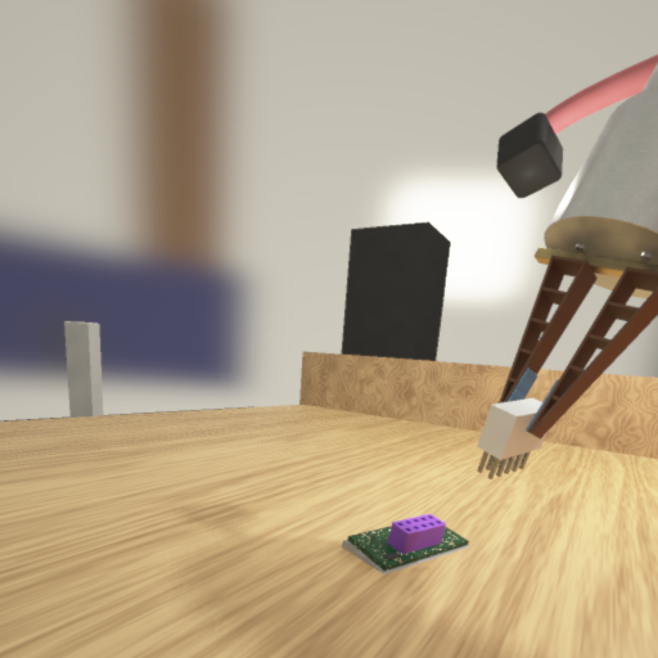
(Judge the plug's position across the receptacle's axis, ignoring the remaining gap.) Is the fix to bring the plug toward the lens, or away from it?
Away from the lens, 15.5 mm.
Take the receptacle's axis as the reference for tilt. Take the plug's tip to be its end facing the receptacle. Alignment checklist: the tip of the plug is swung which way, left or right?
left
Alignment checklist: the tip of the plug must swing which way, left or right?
right
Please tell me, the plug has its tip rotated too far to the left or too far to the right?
Too far to the left.
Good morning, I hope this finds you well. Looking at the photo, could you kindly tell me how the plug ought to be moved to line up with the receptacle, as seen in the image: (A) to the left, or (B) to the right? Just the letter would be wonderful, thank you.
A
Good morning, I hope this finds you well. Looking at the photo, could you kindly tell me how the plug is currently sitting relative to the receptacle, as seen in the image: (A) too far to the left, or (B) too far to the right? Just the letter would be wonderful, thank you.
B
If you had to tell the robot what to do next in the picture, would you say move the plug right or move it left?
I'd say move it left.
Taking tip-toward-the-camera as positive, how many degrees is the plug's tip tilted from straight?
-9 degrees
